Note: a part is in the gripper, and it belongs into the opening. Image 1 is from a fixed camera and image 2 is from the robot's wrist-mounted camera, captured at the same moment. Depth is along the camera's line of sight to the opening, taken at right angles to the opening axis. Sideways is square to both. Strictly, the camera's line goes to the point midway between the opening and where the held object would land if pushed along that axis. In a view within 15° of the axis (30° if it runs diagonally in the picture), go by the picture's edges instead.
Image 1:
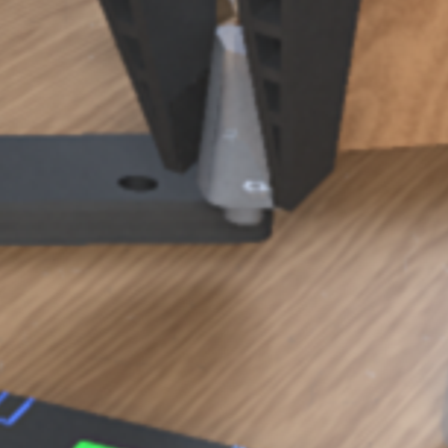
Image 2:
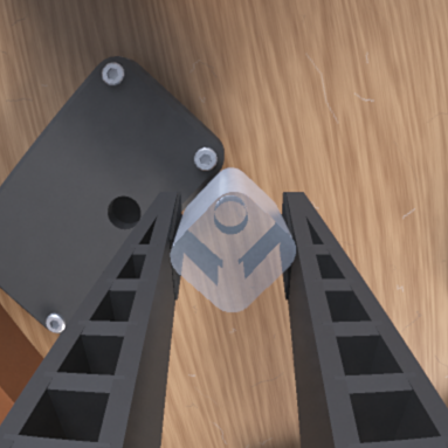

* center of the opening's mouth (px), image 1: (138, 183)
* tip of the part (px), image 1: (242, 217)
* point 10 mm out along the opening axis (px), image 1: (140, 144)
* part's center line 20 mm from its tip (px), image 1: (253, 136)
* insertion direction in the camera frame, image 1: [-0.06, 0.87, 0.49]
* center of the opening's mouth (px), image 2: (124, 212)
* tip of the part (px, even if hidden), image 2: (230, 210)
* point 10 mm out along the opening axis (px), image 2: (116, 222)
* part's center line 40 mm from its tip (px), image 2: (232, 250)
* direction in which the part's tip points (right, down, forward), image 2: [-0.02, -0.23, 0.97]
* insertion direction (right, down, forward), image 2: [0.00, -0.26, 0.96]
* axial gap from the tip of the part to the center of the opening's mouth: 0.3 mm
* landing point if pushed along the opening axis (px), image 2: (230, 210)
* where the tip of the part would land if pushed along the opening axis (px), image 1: (242, 218)
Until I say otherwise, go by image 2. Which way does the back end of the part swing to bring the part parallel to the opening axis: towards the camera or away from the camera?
away
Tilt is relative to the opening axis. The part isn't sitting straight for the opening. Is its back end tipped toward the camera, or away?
Toward
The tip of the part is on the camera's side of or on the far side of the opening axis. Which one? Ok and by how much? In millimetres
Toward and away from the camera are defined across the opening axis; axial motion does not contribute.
camera's side, 13.2 mm
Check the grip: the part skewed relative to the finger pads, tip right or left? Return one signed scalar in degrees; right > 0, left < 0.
-1
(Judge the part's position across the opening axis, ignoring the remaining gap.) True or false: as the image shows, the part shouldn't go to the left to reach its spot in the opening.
False
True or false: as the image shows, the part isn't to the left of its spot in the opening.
True
